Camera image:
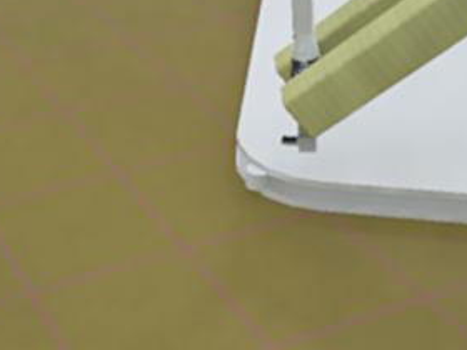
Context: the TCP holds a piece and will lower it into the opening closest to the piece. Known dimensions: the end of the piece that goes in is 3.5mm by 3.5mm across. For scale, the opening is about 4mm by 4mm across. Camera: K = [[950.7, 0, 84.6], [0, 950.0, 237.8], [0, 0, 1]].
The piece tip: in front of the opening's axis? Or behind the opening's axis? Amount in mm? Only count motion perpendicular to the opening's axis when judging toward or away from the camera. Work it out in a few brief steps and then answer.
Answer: Tip at (308, 148), opening at (291, 140)
Gap along the axis ≈ 3.2 mm
Pushed straight in, it lands at (306, 162)
Its miss has a component of 20.4 px toward the viewer
Scale that way ≈ 2.4 px/mm
Offset = 20.4 / 2.4 = 8.5 mm
So: 8.5 mm in front

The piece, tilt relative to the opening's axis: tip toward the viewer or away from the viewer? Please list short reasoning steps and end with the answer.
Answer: If it were straight, the piece would be seen about 60° from end-on
It's seen about 63° from end-on
Its upper end leans 63 - 60 = 3° away from the viewer, so its tip points toward the viewer
So: toward

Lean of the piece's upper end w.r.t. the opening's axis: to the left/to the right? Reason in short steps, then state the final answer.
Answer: Tip at (308, 148)
30 mm back along its center line: (303, 4)
If it were straight, that would be at (323, 6)
The difference has a component of 20.2 px to the left
At about 5.56 px/mm, that's 20.2 / 5.56 = 3.6 mm
Its upper end leans asin(3.6 / 30) = 7° that way, so its tip points to the right
So: left
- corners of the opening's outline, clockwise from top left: (282, 135), (301, 136), (300, 146), (281, 144)
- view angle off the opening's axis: 61°
